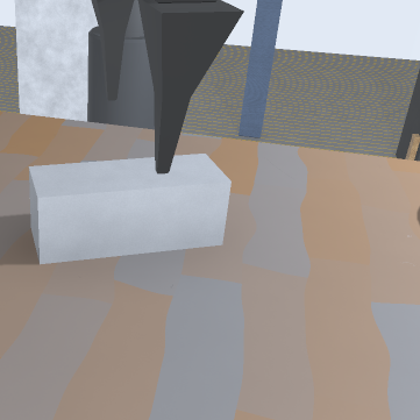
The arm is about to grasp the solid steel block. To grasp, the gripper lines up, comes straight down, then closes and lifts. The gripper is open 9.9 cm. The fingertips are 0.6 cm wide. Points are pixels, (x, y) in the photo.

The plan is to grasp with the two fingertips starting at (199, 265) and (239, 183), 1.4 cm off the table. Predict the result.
It slips out as the fingers close.
